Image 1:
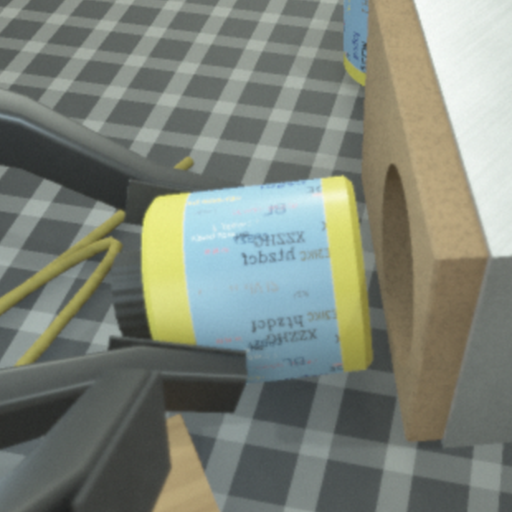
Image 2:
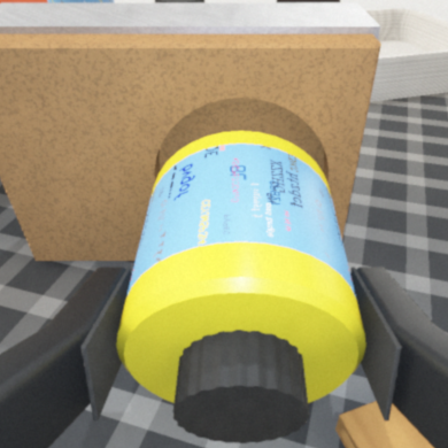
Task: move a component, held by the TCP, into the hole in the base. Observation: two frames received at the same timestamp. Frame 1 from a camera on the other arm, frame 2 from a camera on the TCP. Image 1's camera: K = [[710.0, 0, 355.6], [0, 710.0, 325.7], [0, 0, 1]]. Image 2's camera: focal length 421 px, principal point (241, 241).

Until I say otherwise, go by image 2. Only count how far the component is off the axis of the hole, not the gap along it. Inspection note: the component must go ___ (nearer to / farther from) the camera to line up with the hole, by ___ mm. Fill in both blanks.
Nearer to, 2 mm
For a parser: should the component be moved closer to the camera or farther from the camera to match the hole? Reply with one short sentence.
It should be moved closer to the camera.
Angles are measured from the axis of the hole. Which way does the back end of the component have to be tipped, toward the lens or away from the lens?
Toward the lens
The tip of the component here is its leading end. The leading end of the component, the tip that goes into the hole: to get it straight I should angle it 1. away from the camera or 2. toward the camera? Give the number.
1
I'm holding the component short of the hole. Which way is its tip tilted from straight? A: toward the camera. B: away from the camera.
A
